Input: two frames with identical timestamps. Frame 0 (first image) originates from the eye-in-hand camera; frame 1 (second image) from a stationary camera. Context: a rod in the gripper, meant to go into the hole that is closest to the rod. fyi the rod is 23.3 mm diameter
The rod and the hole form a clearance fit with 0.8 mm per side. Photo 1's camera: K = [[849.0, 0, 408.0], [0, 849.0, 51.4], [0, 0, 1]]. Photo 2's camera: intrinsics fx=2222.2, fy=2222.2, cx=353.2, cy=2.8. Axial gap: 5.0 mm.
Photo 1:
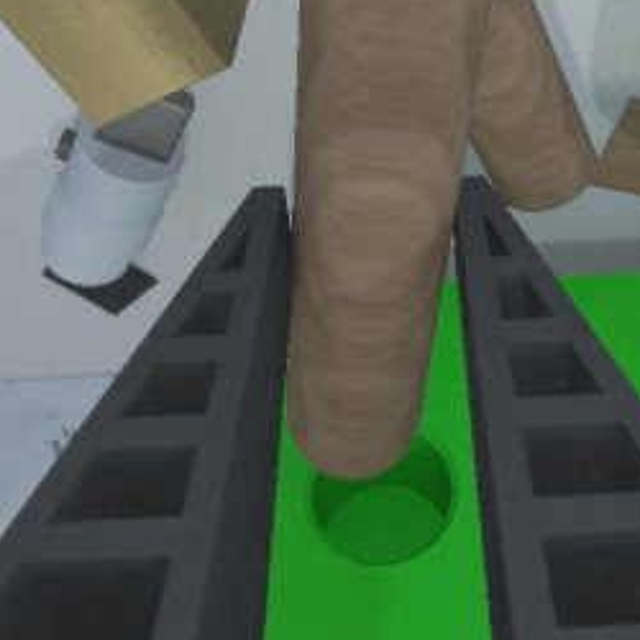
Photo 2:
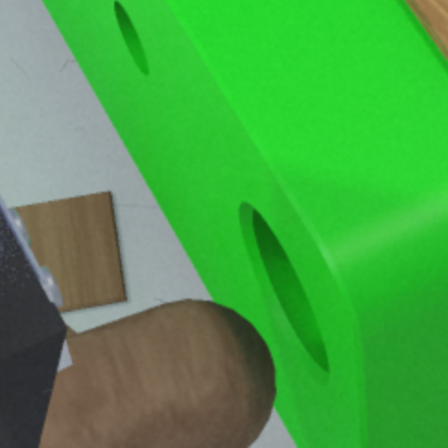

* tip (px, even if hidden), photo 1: (350, 443)
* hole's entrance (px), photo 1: (381, 484)
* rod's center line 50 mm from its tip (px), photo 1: (370, 241)
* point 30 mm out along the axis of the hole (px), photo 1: (374, 377)
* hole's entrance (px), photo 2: (283, 293)
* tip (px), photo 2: (270, 356)
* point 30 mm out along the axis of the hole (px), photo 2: (83, 386)
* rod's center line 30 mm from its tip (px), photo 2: (60, 430)
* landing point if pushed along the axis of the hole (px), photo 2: (302, 341)
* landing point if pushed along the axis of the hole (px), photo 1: (352, 460)

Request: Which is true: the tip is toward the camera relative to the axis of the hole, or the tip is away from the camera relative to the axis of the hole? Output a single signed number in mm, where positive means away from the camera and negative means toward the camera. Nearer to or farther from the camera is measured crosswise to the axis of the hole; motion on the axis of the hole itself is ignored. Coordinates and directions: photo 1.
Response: 5.3

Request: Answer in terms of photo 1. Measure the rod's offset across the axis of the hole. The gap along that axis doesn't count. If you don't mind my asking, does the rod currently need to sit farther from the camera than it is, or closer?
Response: closer

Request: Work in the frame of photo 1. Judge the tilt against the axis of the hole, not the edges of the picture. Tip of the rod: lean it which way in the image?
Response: Right

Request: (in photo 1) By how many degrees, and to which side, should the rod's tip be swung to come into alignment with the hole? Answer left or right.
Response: 7 degrees, right

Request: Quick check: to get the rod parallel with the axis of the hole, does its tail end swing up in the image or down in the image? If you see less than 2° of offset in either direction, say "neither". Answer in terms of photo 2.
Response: down

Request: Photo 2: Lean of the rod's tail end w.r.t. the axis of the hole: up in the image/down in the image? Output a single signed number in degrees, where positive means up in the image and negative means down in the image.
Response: 6
